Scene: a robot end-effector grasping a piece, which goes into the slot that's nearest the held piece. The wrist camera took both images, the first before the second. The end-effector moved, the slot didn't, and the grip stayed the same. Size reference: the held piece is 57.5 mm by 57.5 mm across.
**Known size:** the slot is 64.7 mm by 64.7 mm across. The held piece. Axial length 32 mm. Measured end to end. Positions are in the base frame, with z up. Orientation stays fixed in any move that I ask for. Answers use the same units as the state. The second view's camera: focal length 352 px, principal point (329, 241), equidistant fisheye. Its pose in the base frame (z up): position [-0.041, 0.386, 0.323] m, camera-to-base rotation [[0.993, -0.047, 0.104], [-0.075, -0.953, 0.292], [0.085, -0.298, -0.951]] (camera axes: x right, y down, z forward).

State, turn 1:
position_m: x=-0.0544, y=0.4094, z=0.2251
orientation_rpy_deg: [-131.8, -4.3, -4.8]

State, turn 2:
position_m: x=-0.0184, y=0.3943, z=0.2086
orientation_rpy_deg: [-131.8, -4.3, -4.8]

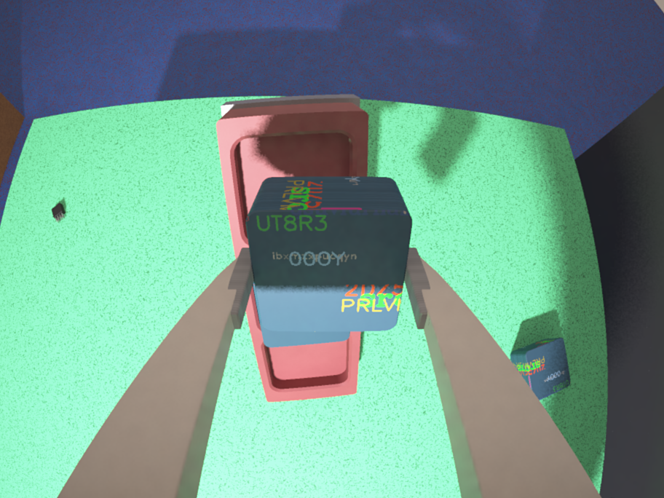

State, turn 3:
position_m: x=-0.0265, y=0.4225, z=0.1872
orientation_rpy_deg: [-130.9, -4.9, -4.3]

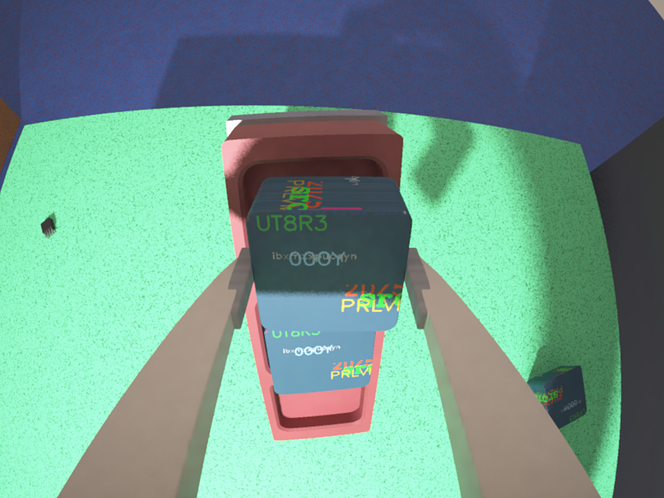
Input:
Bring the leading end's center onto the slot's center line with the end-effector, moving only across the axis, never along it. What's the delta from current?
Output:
x=-0.0052, y=-0.0006, z=-0.0005
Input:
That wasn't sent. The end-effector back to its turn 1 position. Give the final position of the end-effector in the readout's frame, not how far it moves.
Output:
x=-0.0544, y=0.4094, z=0.2251
